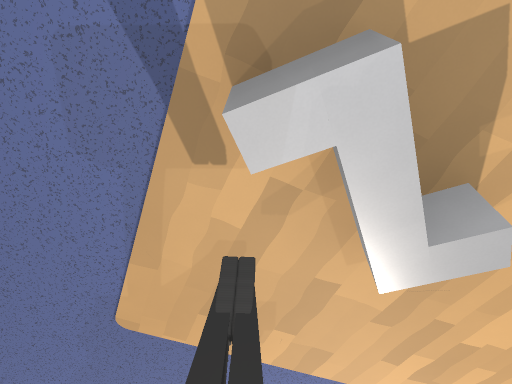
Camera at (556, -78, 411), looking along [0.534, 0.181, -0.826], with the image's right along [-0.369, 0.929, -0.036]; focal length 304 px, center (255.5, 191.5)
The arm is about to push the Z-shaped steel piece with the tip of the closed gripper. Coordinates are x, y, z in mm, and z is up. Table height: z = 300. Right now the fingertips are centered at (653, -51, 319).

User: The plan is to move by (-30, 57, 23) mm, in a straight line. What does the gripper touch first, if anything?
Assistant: Nothing

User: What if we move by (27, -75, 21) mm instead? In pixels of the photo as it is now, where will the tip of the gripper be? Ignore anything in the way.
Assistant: (24, 291)

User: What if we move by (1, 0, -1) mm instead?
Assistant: (238, 261)
